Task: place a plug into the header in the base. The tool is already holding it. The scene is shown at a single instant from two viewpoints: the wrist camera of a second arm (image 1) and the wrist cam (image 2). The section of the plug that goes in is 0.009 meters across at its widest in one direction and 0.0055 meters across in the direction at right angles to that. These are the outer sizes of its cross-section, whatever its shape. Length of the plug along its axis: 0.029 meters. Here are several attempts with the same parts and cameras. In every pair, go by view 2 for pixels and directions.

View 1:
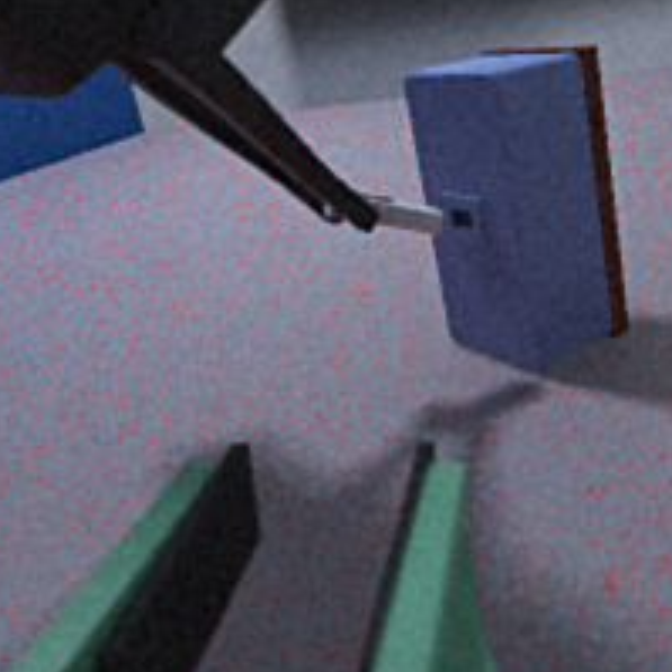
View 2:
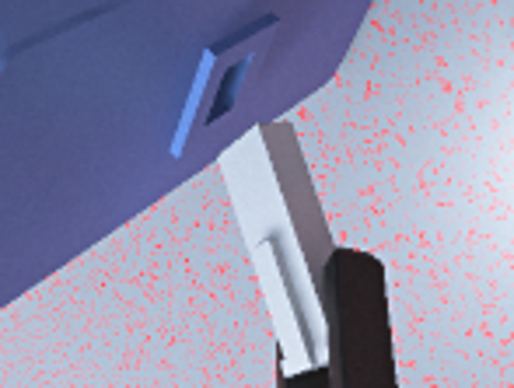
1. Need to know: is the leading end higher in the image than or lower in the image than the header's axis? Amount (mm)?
Lower, 2.5 mm
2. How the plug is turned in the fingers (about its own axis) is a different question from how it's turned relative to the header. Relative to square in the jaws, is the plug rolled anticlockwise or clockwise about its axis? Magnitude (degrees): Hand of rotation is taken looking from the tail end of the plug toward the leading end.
Clockwise, 8 deg
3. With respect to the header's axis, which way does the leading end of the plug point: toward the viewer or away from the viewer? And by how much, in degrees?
Away, 6 deg
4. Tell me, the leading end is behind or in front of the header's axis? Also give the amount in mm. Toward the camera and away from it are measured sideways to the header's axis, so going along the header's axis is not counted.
Behind, 0.8 mm
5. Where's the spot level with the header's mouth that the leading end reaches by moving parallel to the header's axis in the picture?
(217, 108)

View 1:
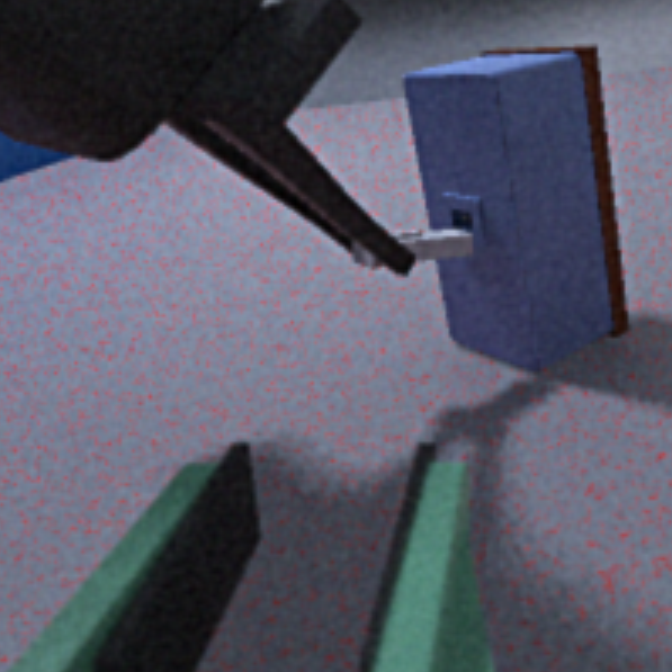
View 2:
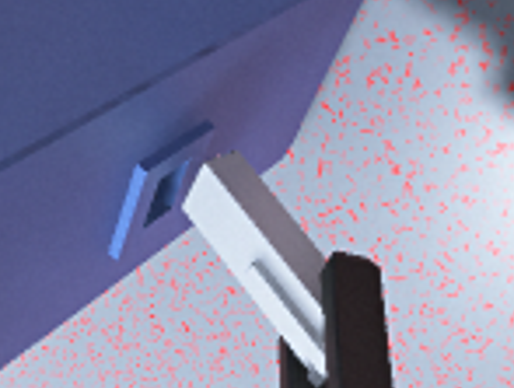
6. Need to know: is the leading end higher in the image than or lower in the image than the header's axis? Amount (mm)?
Higher, 5.1 mm
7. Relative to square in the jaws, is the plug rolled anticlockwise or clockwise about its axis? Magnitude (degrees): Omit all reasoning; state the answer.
0 deg
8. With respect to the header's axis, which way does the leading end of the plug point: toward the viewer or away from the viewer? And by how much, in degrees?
Away, 5 deg
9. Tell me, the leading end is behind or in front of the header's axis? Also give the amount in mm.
Behind, 2.0 mm
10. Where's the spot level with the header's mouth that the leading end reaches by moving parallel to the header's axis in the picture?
(195, 166)

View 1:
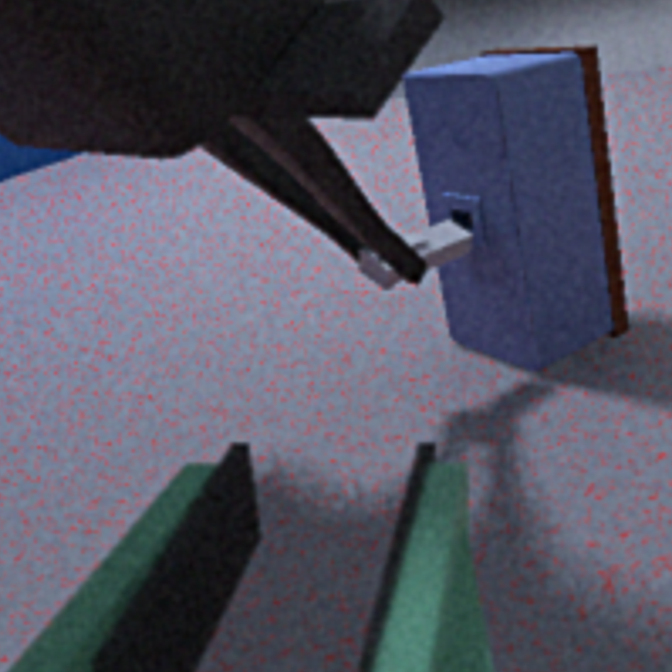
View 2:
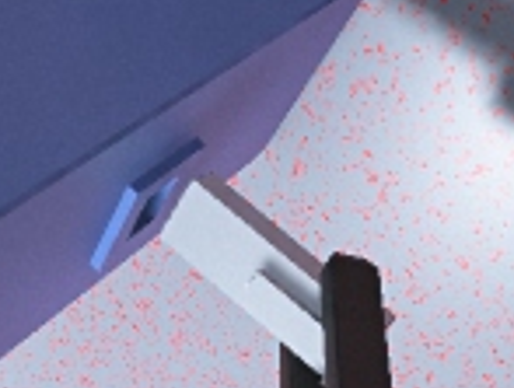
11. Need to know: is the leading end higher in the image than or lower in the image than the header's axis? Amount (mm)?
Higher, 3.4 mm
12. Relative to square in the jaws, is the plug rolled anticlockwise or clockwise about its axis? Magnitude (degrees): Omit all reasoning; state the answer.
Clockwise, 22 deg
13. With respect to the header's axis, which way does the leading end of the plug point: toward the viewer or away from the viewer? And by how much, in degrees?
Away, 6 deg
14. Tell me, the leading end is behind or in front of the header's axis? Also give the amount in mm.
Behind, 1.5 mm
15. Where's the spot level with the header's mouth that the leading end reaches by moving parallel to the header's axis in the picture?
(171, 191)
